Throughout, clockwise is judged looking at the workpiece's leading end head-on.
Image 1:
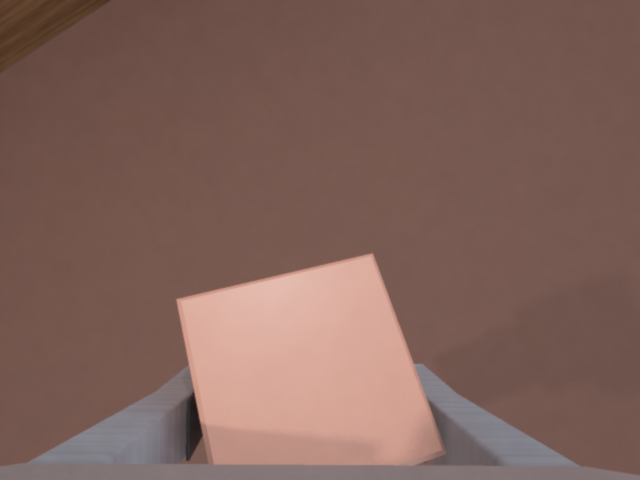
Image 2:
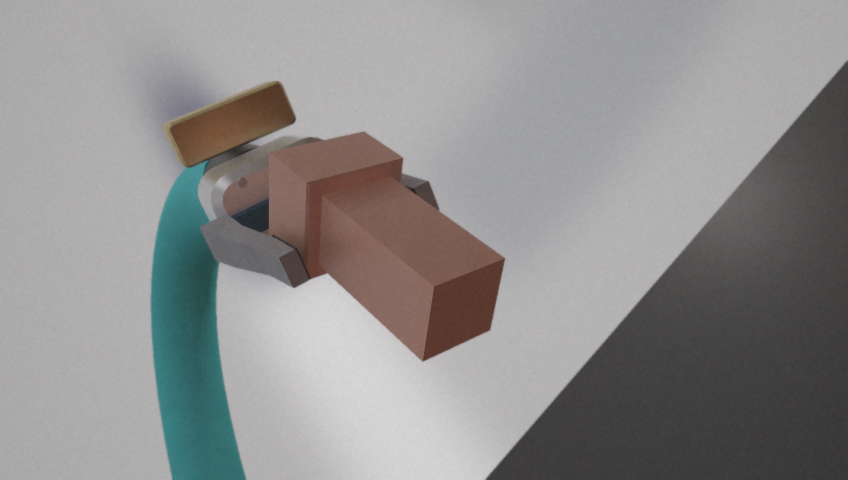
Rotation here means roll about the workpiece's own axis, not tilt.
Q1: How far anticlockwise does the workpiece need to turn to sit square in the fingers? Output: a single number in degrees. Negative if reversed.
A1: 17
